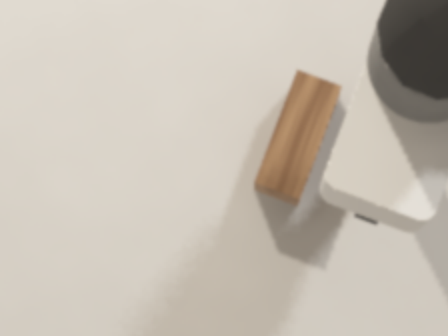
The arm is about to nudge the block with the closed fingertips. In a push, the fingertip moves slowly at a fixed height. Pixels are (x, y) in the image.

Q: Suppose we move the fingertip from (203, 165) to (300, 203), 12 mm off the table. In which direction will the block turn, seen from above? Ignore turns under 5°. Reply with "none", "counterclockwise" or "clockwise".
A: counterclockwise
